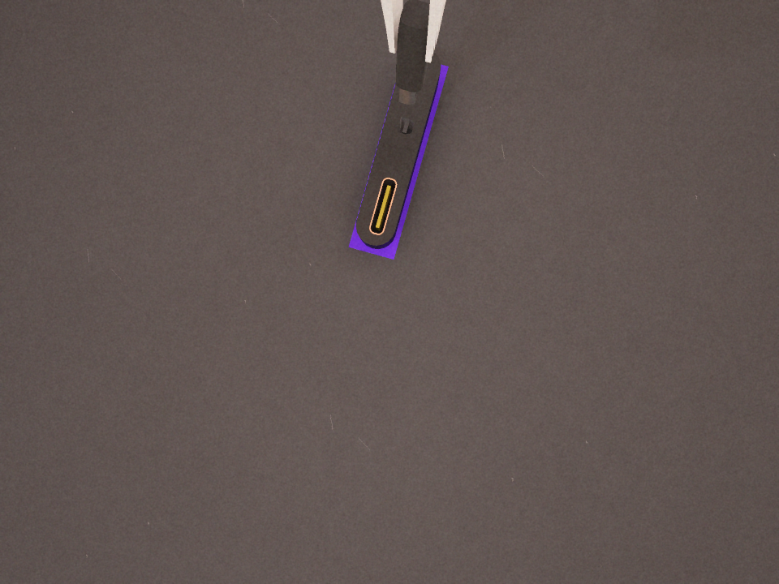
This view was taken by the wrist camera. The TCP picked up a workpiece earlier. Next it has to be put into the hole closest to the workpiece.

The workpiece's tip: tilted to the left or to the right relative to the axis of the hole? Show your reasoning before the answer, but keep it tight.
Tip at (408, 97)
30 mm back along its center line: (413, 47)
If it were straight, that would be at (410, 60)
The difference has a component of 3.3 px to the right
At about 2.51 px/mm, that's 3.3 / 2.51 = 1.3 mm
Its rear end leans asin(1.3 / 30) = 2° that way, so its tip points to the left
So: left

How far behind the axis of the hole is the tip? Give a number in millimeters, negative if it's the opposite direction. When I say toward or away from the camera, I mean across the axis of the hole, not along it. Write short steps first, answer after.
Tip at (408, 97), hole at (405, 126)
Gap along the axis ≈ 23.8 mm
Pushed straight in, it lands at (407, 119)
Its miss has a component of 6.9 px away from the viewer
Scale that way ≈ 1.88 px/mm
Offset = 6.9 / 1.88 = 3.7 mm
So: 3.7

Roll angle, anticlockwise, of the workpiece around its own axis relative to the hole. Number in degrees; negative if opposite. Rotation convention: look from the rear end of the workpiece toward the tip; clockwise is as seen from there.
-1

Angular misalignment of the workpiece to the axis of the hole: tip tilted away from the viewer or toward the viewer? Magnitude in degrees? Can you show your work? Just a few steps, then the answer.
If it were straight, the workpiece would be seen about 26° from end-on
It's seen about 37° from end-on
Its rear end leans 37 - 26 = 11° away from the viewer, so its tip points toward the viewer
So: toward, 11°
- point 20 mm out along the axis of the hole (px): (406, 108)
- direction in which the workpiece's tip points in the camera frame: [-0.02, 0.19, 0.98]
